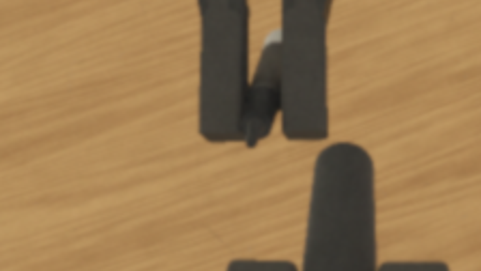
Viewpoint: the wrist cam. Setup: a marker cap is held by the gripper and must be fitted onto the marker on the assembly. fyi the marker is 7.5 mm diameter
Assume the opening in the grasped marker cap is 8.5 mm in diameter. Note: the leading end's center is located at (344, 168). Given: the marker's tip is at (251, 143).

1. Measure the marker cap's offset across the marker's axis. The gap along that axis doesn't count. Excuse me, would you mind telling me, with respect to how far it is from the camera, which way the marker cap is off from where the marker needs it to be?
Too near the camera
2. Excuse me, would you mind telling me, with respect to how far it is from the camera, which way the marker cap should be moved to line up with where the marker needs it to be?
Farther from the camera
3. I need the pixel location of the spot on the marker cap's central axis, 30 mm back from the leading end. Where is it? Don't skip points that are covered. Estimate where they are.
(340, 256)
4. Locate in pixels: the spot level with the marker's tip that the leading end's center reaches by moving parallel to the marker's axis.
(345, 138)
